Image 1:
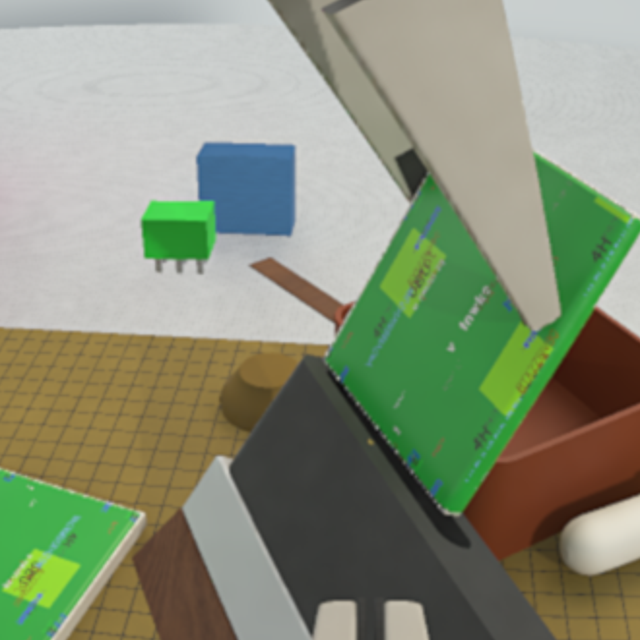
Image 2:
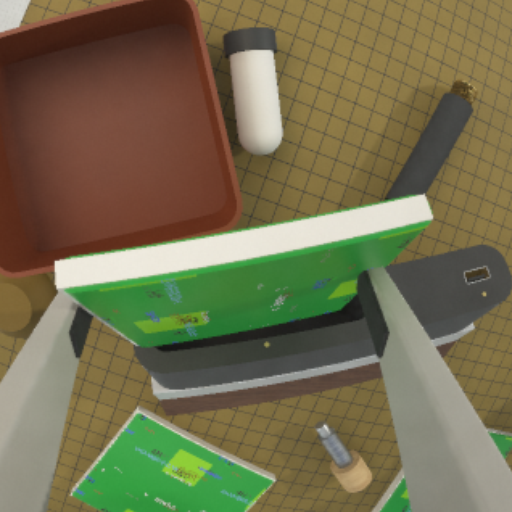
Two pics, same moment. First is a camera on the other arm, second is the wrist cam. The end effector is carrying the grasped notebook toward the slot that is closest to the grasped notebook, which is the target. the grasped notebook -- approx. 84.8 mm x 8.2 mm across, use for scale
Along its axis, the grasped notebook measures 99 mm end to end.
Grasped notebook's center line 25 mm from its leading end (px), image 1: [424, 366]
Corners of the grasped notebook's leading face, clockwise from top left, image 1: [324, 361], [337, 365], [458, 515], [443, 513]

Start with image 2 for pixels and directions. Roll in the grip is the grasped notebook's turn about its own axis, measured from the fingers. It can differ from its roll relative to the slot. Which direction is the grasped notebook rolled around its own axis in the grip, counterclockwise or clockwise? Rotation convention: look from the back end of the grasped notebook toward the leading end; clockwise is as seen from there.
Counterclockwise
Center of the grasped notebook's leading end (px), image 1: [385, 431]
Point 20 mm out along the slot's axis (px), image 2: [266, 307]
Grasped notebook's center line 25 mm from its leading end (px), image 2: [242, 310]

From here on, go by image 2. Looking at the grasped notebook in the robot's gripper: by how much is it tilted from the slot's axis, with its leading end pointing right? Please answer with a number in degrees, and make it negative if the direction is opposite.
-1
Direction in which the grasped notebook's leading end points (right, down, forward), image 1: [-0.48, 0.82, 0.32]

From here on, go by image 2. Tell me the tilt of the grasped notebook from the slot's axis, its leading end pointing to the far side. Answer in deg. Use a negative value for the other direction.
6

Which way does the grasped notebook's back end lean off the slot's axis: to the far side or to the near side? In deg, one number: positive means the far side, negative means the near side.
-6

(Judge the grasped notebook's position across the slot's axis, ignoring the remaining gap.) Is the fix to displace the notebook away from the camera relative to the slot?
Yes

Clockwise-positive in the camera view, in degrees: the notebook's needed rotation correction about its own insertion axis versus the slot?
2°

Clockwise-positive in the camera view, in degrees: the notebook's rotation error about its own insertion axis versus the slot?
-2°
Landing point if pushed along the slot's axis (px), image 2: [240, 322]
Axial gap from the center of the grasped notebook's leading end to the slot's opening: 1.4 mm
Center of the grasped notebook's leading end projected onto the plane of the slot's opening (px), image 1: [382, 434]
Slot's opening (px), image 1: [392, 450]
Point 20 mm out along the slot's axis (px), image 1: [430, 400]
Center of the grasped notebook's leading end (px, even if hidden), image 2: [240, 321]

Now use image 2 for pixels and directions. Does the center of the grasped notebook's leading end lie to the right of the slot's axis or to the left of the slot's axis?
Left

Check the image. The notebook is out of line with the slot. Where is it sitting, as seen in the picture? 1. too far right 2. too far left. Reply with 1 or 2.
2
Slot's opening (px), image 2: [262, 321]
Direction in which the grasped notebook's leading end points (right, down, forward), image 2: [0.00, 0.50, 0.87]
